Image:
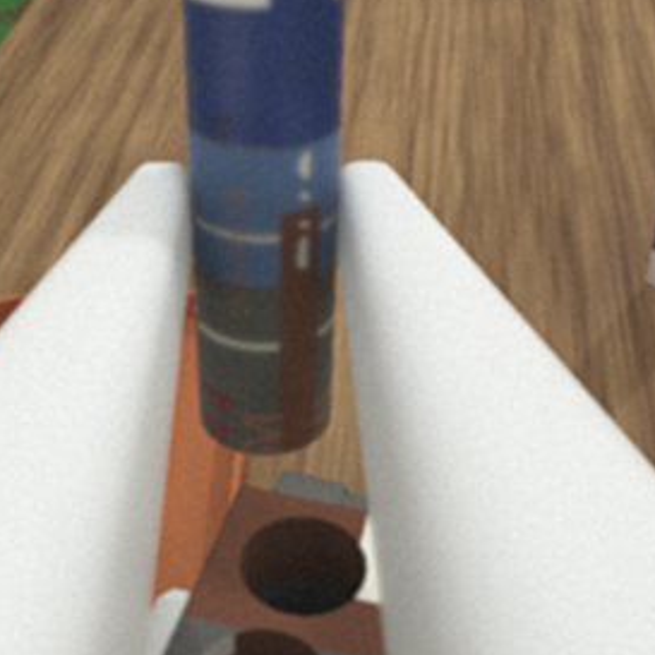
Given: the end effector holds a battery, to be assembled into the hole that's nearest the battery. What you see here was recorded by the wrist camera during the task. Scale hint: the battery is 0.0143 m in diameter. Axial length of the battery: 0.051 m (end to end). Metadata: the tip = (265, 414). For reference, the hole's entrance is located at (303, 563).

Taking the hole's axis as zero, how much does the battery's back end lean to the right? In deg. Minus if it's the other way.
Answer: 0
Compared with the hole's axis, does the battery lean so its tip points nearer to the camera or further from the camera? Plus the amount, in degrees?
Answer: 0 degrees
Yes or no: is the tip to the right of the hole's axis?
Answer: no
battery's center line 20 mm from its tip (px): (264, 253)
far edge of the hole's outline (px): (302, 516)
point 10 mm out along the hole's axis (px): (304, 498)
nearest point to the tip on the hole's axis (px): (306, 419)
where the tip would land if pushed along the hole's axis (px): (265, 557)
